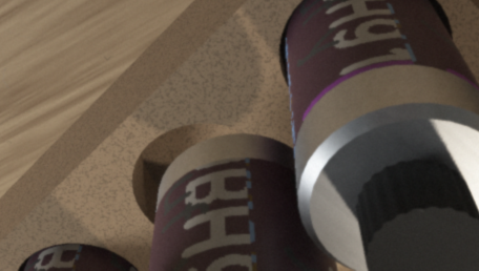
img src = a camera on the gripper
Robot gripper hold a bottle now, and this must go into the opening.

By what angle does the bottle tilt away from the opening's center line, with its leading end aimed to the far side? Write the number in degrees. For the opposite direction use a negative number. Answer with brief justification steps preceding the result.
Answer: If it were straight, the bottle would be seen about 41° from end-on
It's seen about 41° from end-on
Its tail end leans 41 - 41 = 0°
Answer: 0

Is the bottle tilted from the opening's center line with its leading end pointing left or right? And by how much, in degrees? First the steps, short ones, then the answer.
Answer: Leading end at (239, 195)
20 mm back along its center line: (242, 254)
If it were straight, that would be at (236, 254)
The difference has a component of 5.2 px right
At about 4.36 px/mm, that's 5.2 / 4.36 = 1.2 mm
Its tail end leans asin(1.2 / 20) = 3° that way, so its leading end points left
Answer: left, 3°

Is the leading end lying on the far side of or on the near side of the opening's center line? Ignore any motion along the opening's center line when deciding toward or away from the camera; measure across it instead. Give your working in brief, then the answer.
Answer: Leading end at (239, 195), opening at (208, 187)
Gap along the axis ≈ 20.6 mm
Pushed straight in, it lands at (241, 146)
Its miss has a component of 43.3 px to the near side
Scale that way ≈ 2.75 px/mm
Offset = 43.3 / 2.75 = 15.7 mm
Answer: near side

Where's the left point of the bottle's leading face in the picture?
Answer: (166, 192)

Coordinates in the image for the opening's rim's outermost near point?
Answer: (212, 123)

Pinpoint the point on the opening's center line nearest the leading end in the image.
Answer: (202, 238)
